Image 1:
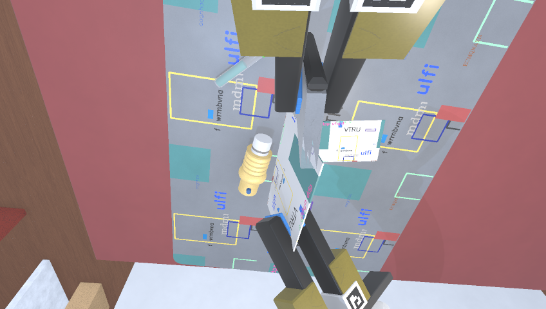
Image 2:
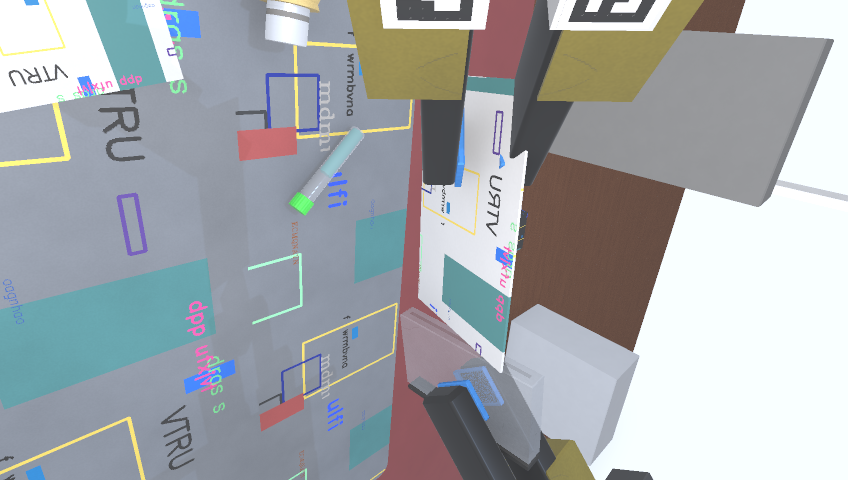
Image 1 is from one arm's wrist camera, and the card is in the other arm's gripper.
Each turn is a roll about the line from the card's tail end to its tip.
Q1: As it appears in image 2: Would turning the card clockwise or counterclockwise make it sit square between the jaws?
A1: clockwise

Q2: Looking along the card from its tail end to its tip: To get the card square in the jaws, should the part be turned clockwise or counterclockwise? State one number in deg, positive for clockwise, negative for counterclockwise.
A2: 30

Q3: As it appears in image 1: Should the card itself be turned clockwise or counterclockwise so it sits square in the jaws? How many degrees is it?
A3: counterclockwise, 30°

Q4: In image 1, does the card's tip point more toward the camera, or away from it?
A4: toward
